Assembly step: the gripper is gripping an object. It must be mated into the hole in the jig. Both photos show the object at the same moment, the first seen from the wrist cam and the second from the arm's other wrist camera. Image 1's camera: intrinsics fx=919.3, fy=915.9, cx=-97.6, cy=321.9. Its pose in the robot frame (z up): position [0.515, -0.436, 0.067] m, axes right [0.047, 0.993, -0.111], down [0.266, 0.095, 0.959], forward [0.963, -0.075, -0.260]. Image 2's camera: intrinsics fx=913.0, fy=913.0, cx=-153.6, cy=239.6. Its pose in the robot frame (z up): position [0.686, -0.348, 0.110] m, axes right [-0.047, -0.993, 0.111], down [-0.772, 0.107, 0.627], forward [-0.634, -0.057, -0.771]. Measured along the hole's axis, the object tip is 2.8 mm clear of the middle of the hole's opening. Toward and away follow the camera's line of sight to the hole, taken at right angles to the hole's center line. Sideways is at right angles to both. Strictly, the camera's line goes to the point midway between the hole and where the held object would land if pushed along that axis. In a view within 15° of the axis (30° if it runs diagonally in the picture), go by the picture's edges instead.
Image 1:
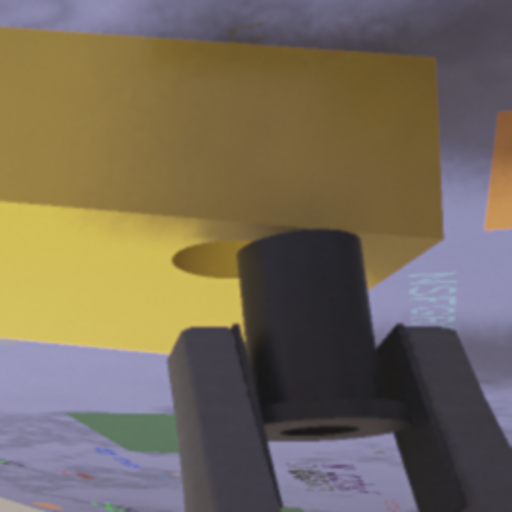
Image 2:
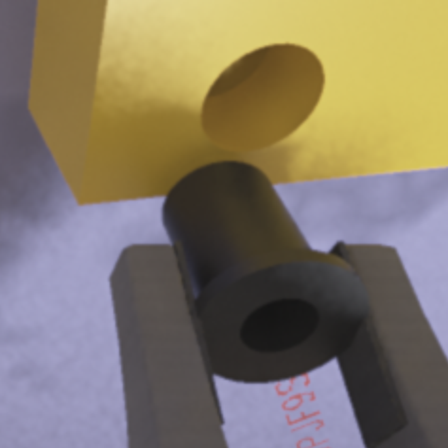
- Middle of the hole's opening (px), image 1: (229, 260)
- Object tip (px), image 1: (297, 249)
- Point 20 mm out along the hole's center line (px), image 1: (226, 412)
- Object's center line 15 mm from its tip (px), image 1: (312, 377)
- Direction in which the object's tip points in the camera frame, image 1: [0.00, -0.97, 0.26]
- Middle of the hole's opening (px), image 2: (262, 99)
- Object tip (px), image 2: (216, 205)
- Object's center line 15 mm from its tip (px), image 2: (259, 287)
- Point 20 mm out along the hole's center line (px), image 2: (355, 202)
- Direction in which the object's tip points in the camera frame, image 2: [0.00, -0.63, 0.78]
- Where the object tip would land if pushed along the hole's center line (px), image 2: (206, 192)
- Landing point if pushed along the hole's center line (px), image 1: (297, 227)
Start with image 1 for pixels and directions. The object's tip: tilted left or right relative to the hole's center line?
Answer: Left
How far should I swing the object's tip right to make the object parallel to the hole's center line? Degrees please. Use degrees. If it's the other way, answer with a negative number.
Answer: 6.0
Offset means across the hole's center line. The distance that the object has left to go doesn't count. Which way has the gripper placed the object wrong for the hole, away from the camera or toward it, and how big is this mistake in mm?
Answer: Toward the camera, 11 mm.
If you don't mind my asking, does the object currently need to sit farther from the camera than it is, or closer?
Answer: farther
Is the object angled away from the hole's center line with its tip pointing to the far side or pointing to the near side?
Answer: Near side
